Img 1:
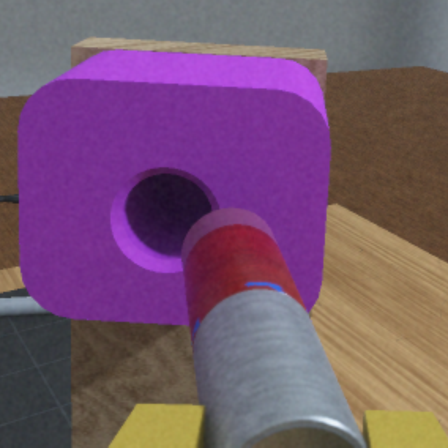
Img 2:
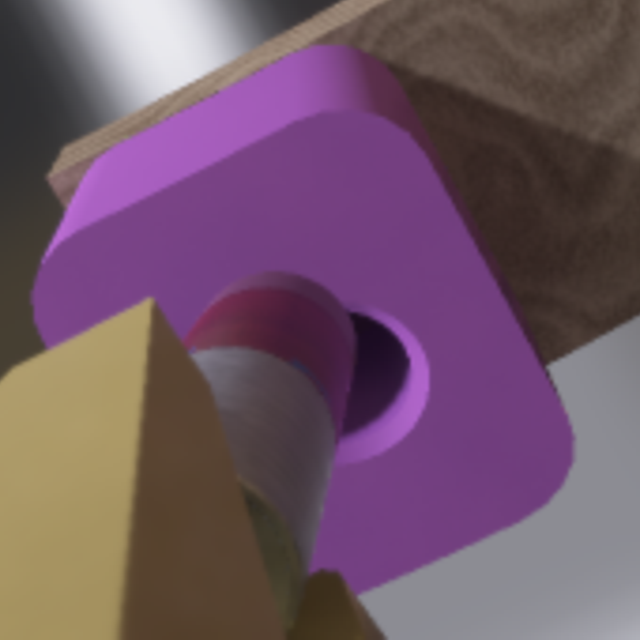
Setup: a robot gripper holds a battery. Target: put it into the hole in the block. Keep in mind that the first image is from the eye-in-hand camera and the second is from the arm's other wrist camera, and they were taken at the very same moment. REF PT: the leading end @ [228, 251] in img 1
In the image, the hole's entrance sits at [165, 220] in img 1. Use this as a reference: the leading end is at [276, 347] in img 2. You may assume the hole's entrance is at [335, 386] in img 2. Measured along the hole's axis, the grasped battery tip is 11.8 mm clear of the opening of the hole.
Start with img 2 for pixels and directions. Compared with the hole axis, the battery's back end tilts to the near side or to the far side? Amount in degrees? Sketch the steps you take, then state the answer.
Leading end at [276, 347]
20 mm back along its center line: [245, 414]
If it were straight, that would be at [273, 455]
The difference has a component of 39.1 px to the near side
At about 11.34 px/mm, that's 39.1 / 11.34 = 3.4 mm
Its back end leans asin(3.4 / 20) = 10° that way, so its leading end points to the far side
So: near side, 10°
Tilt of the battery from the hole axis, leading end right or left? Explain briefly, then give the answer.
Leading end at [276, 347]
20 mm back along its center line: [245, 414]
If it were straight, that would be at [273, 455]
The difference has a component of 26.5 px left
At about 13.46 px/mm, that's 26.5 / 13.46 = 2.0 mm
Its back end leans asin(2.0 / 20) = 6° that way, so its leading end points right
So: right
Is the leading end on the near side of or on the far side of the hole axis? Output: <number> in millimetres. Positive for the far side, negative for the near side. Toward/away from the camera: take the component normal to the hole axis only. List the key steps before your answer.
Img 2: leading end at [276, 347], hole at [335, 386]
Img 1: leading end at [228, 251], hole at [165, 220]
Let g be the gap along the axis, d the offset away from img 2's camera, and s the offset to the right in img 2
s ≈ -5.4 mm
In img 2 it looks -4.0 mm out along the axis: 0.45 g + 0.89 d + 0.04 s = -4.0
In img 1 it looks 10.6 mm across the axis (right is positive): -1.0 d - 0.07 s = 10.6
Solving: g = 11.8 mm, d = -10.2 mm
So: -10.2
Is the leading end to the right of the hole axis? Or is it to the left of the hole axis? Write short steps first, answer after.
Leading end at [276, 347], hole at [335, 386]
Gap along the axis ≈ 11.8 mm
Pushed straight in, it lands at [277, 297]
Its miss has a component of 55.5 px left
Scale that way ≈ 10.24 px/mm
Offset = 55.5 / 10.24 = 5.4 mm
So: left
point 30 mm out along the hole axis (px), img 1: [125, 311]
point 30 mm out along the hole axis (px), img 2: [347, 548]
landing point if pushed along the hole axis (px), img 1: [235, 221]
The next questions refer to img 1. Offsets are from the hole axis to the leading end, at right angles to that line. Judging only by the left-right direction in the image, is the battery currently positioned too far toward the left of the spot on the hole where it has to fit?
No
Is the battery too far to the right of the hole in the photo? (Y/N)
Y
